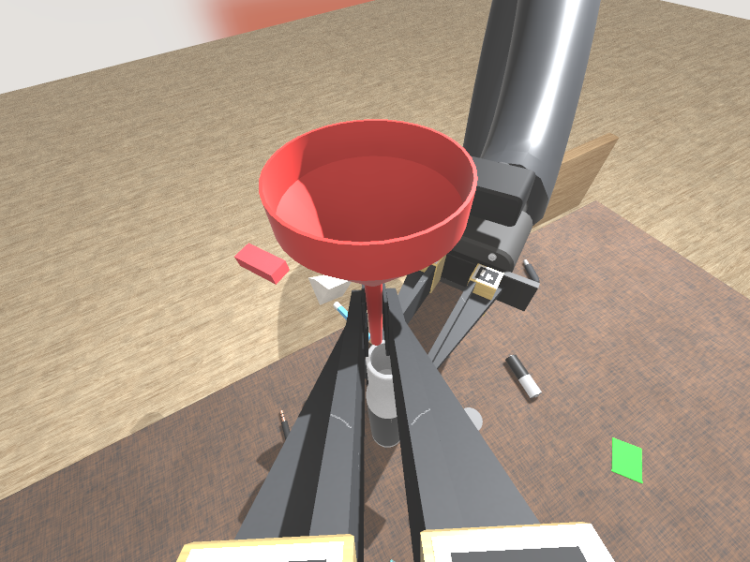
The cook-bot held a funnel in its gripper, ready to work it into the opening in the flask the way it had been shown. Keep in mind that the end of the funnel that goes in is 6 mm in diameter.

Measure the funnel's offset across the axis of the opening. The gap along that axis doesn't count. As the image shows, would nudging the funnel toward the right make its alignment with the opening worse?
No
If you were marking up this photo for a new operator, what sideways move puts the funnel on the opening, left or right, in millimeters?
Right, 4.5 mm
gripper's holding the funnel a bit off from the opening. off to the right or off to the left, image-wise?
to the left
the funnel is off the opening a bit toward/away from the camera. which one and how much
away, 5.2 mm
